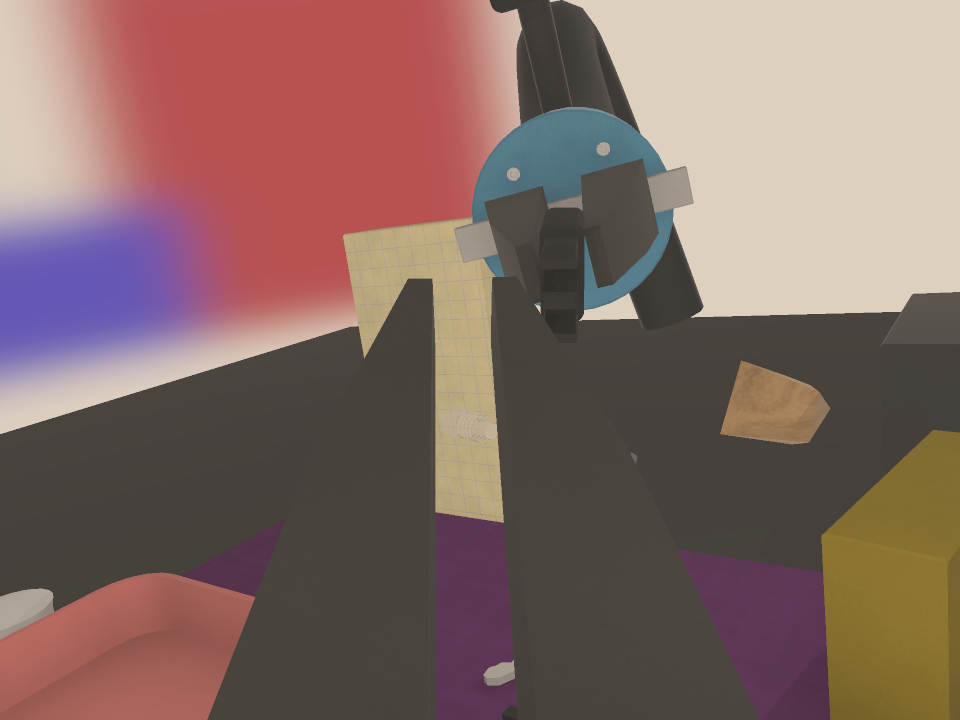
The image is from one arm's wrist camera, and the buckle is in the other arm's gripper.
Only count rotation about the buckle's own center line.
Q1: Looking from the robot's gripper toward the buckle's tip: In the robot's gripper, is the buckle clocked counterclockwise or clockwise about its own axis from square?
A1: counterclockwise
